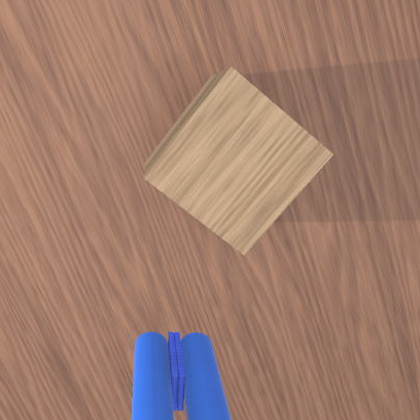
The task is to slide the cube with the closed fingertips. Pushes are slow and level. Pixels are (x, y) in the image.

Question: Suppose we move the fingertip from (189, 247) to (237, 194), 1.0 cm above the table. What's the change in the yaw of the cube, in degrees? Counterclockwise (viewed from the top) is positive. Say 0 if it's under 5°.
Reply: 29
